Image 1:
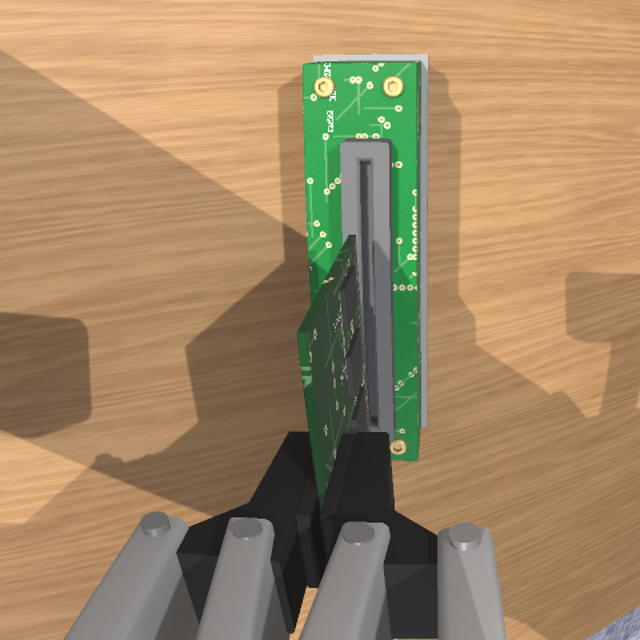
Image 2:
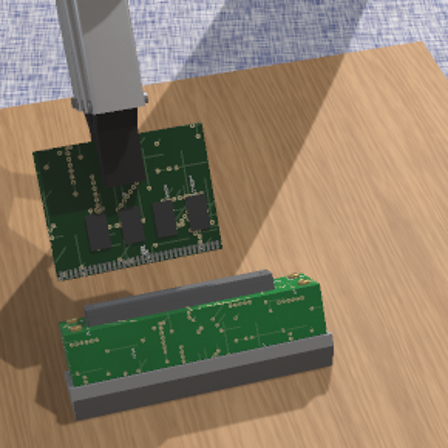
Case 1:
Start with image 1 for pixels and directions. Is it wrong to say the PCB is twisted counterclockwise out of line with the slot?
No
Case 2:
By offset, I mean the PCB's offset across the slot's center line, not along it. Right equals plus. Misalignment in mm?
3.9 mm
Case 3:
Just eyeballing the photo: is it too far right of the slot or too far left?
It's too far right.
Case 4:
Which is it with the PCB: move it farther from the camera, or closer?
Move it closer to the camera, 12.9 mm.
